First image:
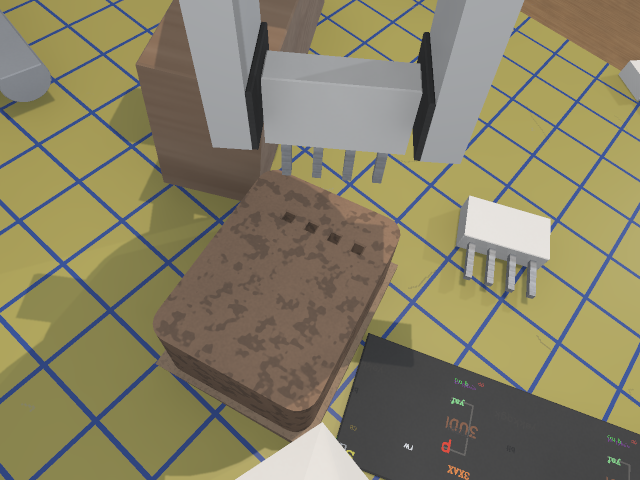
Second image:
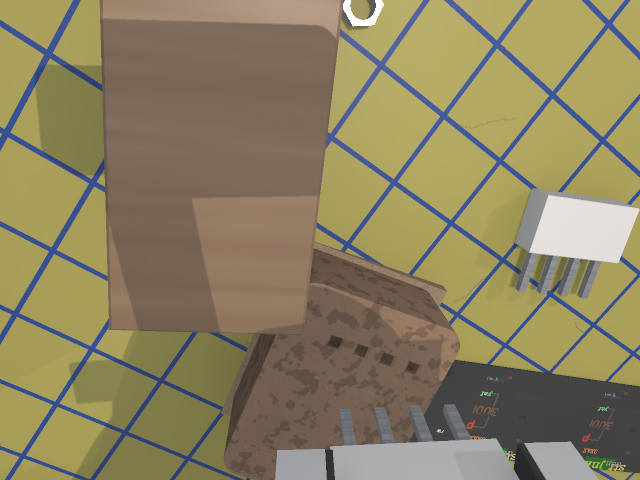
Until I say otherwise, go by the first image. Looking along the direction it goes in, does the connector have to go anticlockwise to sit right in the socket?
No
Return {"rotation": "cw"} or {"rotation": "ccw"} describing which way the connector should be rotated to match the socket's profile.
{"rotation": "cw"}
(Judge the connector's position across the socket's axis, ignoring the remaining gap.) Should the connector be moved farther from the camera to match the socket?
No
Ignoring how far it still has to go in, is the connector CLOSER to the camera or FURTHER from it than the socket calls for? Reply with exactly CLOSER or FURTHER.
FURTHER
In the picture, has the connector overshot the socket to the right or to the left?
It has overshot to the right.
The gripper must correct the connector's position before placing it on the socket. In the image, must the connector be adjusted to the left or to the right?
To the left
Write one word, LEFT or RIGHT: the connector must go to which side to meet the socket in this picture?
LEFT
